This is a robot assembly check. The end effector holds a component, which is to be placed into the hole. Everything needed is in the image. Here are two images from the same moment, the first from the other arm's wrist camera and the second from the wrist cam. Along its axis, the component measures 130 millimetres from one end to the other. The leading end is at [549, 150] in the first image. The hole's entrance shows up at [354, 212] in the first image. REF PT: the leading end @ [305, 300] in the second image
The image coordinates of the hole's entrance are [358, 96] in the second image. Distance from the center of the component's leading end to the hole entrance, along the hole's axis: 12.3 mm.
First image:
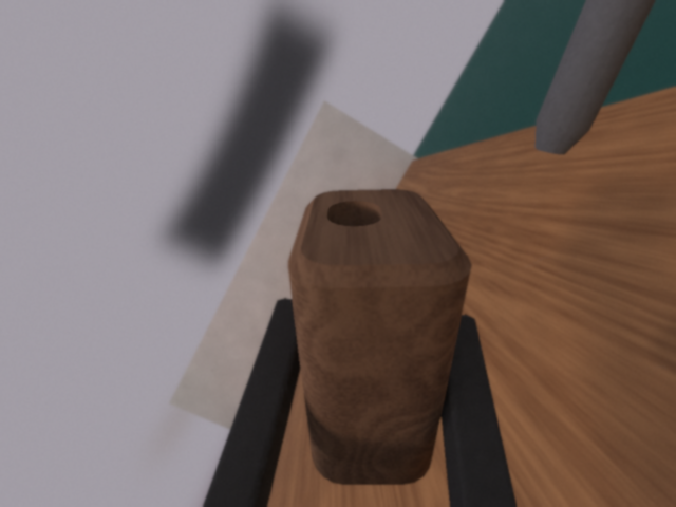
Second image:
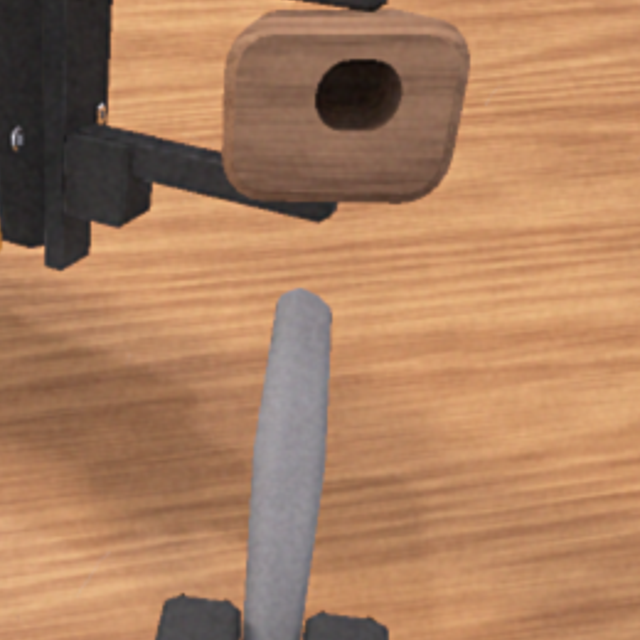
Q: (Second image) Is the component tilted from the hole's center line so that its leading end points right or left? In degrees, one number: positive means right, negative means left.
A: 2
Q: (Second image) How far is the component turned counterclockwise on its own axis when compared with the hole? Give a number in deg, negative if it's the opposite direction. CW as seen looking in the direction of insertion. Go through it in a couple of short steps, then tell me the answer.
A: Across its leading end, its midline runs from [290, 293] to [320, 308]
Matched to the hole, that would run from [288, 299] to [322, 301]
So it's rolled about 24° clockwise
Final answer: -24
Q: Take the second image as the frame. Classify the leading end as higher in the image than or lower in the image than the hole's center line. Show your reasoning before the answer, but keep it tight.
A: Leading end at [305, 300], hole at [358, 96]
Gap along the axis ≈ 12.3 mm
Pushed straight in, it lands at [304, 278]
Its miss has a component of 183.2 px down in the image
Scale that way ≈ 5.73 px/mm
Offset = 183.2 / 5.73 = 32.0 mm
Final answer: Lower
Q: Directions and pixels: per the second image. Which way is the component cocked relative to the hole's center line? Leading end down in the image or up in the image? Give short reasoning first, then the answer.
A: Leading end at [305, 300]
50 mm back along its center line: [286, 484]
If it were straight, that would be at [308, 441]
The difference has a component of 47.4 px down in the image
At about 6.39 px/mm, that's 47.4 / 6.39 = 7.4 mm
Its rear end leans asin(7.4 / 50) = 9° that way, so its leading end points up in the image
Final answer: Up
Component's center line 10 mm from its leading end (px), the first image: [581, 81]
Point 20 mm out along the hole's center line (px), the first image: [353, 102]
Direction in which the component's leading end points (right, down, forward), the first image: [-0.12, 0.85, 0.50]
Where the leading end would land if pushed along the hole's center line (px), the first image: [529, 220]
